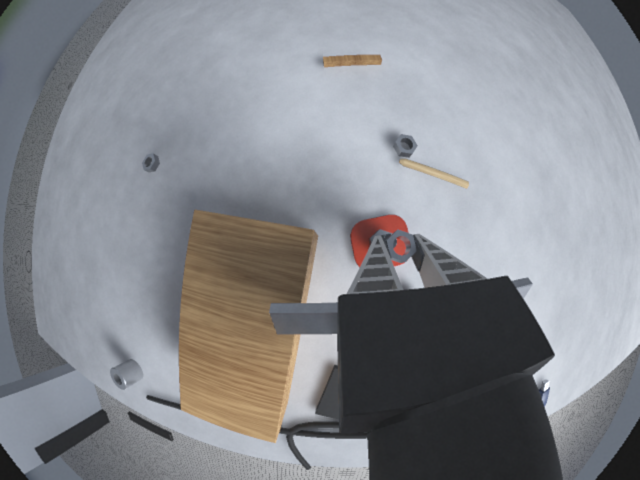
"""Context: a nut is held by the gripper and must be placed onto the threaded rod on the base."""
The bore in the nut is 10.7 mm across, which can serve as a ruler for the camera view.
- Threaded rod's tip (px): [389, 241]
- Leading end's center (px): [397, 247]
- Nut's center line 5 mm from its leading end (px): [400, 246]
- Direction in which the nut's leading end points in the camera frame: [0.04, 0.21, 0.98]
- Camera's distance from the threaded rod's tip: 14.3 cm
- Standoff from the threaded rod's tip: 5 mm
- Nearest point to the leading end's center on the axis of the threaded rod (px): [392, 241]
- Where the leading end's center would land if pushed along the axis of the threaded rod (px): [395, 247]
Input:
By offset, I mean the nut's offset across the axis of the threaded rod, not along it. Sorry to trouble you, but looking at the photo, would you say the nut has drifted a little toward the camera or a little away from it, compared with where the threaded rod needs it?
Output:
away
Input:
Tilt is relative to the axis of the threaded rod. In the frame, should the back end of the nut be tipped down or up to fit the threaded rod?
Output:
down
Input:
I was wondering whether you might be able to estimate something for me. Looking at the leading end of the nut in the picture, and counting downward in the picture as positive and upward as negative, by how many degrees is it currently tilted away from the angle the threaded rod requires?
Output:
+7°
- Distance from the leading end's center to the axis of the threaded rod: 5 mm
